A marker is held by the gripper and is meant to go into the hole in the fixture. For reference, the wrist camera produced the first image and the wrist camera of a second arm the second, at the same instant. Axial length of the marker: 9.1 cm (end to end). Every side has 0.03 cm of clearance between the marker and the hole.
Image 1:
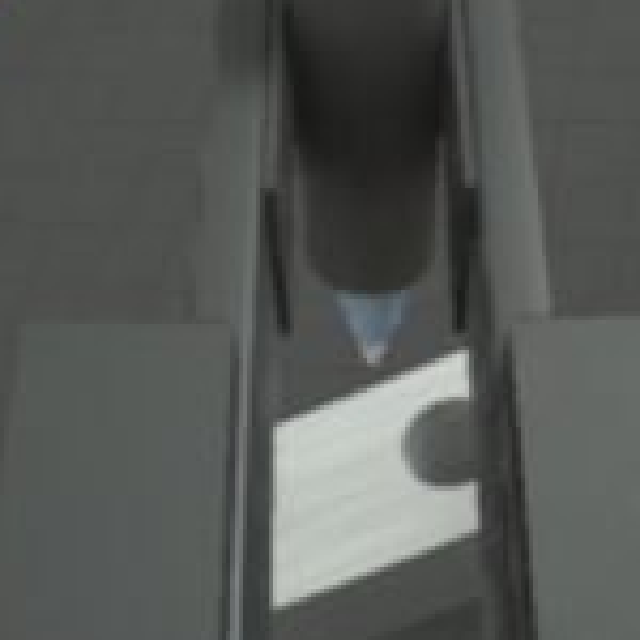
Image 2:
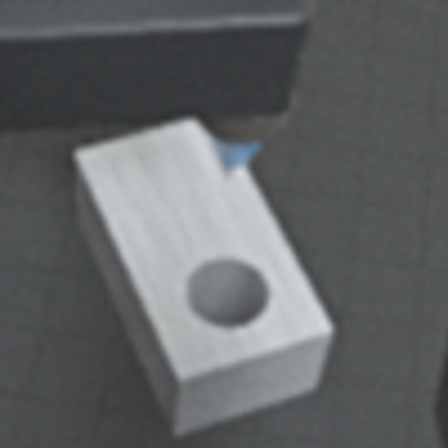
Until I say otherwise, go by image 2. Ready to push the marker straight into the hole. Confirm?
No. Tilt the marker's top 14° farther from the camera, pivoting on its lower end. Move the marker 2.6 mm right and 5.1 mm closer to the camera. Then slide it straight in.
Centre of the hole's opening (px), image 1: [452, 442]
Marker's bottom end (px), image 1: [372, 358]
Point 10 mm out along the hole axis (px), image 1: [438, 408]
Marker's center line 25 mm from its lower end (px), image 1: [370, 249]
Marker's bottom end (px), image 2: [229, 175]
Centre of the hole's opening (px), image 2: [227, 292]
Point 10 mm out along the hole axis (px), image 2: [232, 261]
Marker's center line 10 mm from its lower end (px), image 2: [233, 148]
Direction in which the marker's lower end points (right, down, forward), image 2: [-0.04, 0.26, 0.96]
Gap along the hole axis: 27.1 mm
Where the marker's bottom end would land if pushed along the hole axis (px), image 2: [217, 268]
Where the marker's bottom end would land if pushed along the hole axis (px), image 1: [416, 455]

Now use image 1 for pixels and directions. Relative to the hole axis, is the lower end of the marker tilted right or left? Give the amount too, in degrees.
12° left
